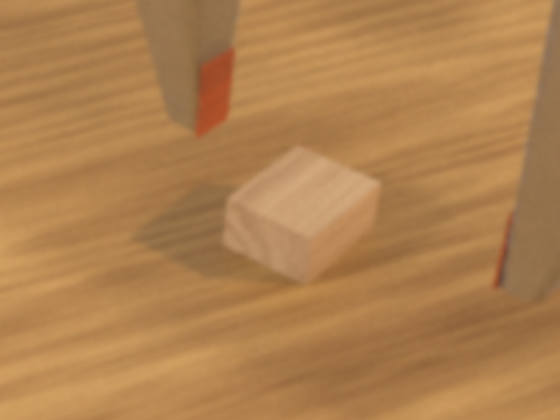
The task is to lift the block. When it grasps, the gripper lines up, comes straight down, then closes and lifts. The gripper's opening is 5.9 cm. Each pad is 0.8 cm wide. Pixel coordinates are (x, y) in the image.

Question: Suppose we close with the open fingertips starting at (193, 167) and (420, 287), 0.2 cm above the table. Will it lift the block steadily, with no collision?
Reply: Yes
